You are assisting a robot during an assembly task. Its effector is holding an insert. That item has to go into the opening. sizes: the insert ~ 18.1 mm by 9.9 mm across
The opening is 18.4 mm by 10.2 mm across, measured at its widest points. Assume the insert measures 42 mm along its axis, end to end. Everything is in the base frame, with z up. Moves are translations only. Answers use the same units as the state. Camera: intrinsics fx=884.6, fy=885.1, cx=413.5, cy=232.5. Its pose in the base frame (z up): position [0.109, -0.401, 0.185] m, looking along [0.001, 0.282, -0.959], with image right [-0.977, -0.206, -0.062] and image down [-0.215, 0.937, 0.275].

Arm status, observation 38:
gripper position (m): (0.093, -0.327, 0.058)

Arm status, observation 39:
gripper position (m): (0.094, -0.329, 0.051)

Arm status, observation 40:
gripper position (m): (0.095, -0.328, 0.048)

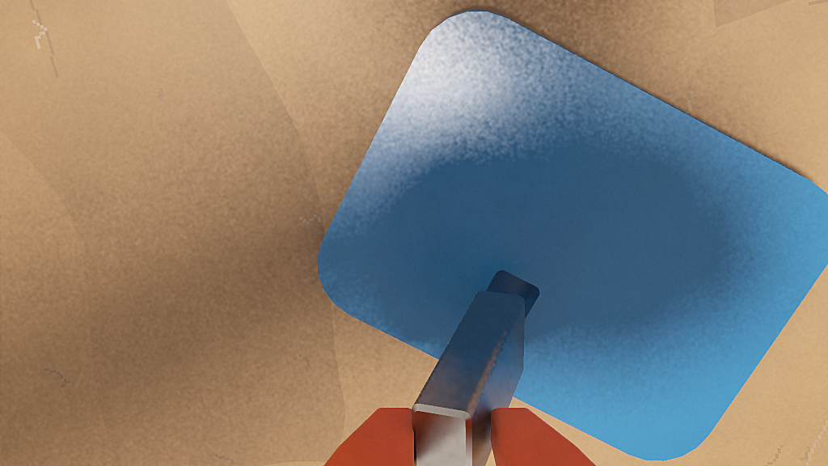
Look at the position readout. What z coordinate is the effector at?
0.048 m
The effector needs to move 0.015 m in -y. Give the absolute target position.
(0.095, -0.343, 0.048)
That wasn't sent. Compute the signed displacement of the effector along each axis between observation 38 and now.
(0.002, -0.001, -0.010)
